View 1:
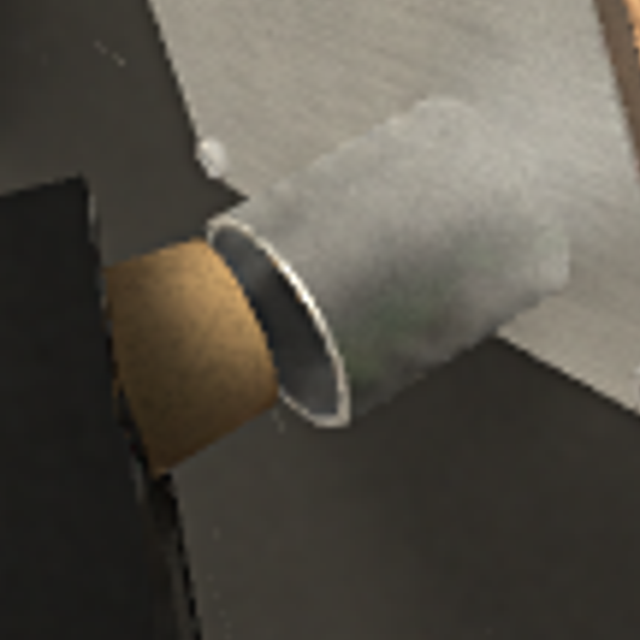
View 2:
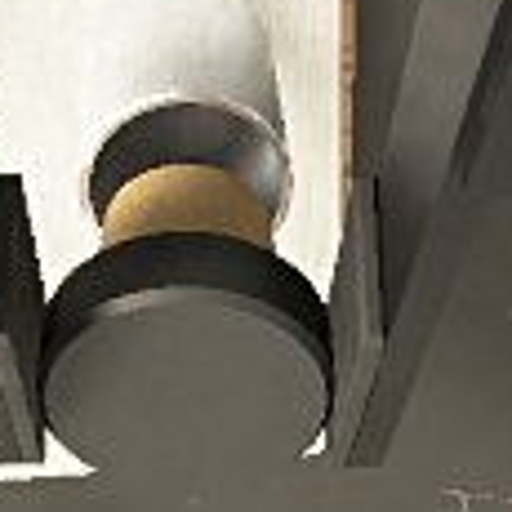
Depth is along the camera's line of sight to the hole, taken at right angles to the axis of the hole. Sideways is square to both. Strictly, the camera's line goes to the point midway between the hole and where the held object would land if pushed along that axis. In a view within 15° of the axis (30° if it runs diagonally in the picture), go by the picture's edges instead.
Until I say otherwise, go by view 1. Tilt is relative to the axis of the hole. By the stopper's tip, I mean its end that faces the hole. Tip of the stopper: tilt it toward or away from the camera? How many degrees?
Away, 4°
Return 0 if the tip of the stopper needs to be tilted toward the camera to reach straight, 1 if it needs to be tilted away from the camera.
1
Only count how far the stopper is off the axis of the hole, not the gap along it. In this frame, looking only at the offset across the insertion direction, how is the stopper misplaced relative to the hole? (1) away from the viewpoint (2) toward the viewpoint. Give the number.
1
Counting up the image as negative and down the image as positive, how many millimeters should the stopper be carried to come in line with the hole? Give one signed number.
+2.1 mm
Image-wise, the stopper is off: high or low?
High
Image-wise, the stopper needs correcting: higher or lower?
Lower
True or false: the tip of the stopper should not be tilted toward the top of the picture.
False
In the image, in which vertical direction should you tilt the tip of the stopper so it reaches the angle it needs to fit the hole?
Up
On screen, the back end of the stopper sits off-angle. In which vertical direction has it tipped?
Up
